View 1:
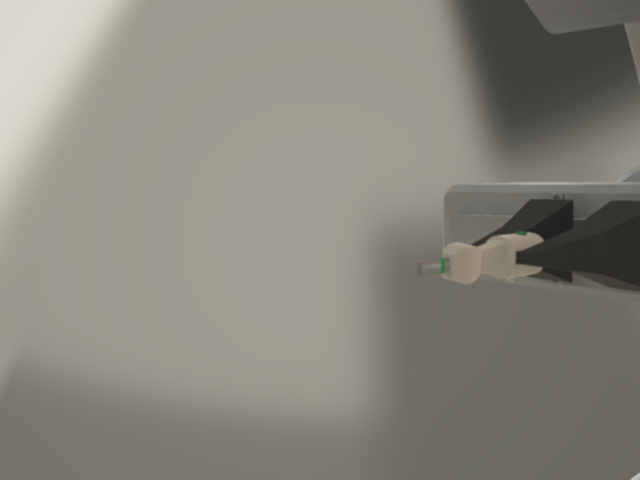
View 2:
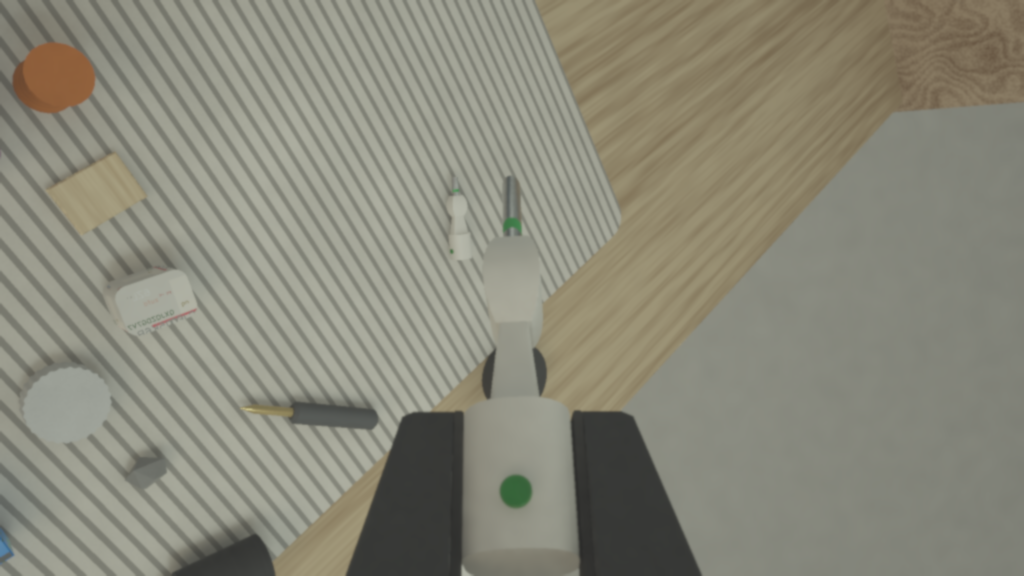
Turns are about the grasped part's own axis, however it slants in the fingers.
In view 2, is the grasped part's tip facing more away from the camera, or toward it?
away

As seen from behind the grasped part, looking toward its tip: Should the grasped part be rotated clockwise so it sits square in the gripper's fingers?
yes

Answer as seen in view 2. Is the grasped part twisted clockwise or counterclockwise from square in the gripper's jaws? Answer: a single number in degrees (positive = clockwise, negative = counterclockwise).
-6

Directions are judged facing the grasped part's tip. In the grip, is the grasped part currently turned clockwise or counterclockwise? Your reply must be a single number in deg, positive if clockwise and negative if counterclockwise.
6
